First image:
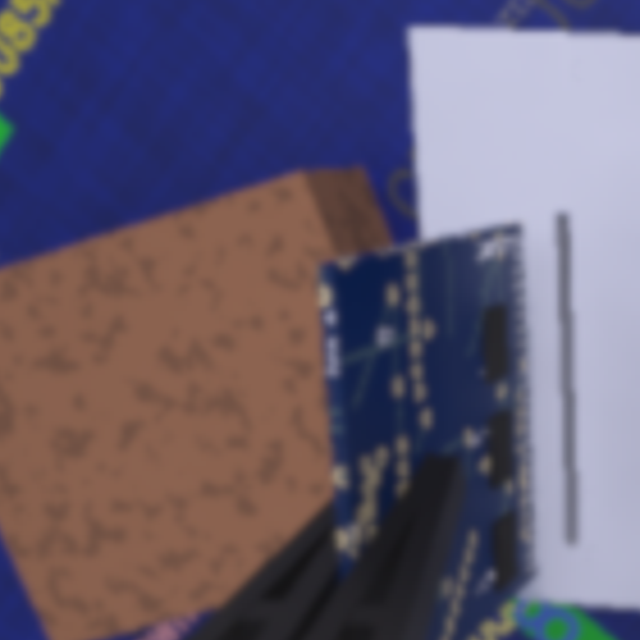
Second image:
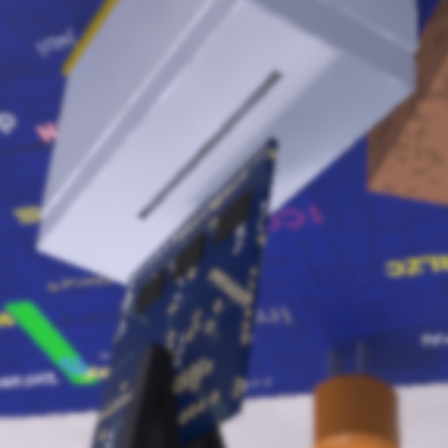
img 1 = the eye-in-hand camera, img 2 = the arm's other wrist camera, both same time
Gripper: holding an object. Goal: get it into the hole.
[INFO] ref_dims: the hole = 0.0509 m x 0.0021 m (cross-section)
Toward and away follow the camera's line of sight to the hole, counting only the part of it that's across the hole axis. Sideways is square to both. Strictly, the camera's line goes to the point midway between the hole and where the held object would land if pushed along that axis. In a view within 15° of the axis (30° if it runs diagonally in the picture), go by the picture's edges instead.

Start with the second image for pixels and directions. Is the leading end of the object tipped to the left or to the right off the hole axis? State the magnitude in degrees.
right, 4 degrees

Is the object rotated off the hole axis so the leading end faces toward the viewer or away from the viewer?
away

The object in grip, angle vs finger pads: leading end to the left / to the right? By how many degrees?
0 degrees

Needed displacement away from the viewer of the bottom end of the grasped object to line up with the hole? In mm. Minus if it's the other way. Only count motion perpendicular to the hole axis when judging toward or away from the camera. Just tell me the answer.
-0.2
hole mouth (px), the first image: x=567, y=384
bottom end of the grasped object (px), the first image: x=524, y=403
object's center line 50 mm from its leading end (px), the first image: x=355, y=504
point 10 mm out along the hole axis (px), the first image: x=540, y=398
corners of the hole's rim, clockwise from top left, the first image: x=555, y=213, x=569, y=214, x=579, y=546, x=565, y=545
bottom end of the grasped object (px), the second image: x=195, y=214
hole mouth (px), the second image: x=202, y=153
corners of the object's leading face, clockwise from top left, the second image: x=130, y=272, x=269, y=137, x=277, y=141, x=137, y=275
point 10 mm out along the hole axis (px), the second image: x=198, y=193
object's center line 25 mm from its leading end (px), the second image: x=175, y=322
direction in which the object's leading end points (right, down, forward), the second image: [0.18, -0.84, 0.51]
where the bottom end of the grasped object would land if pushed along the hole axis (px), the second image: x=201, y=154
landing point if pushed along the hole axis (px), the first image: x=567, y=383
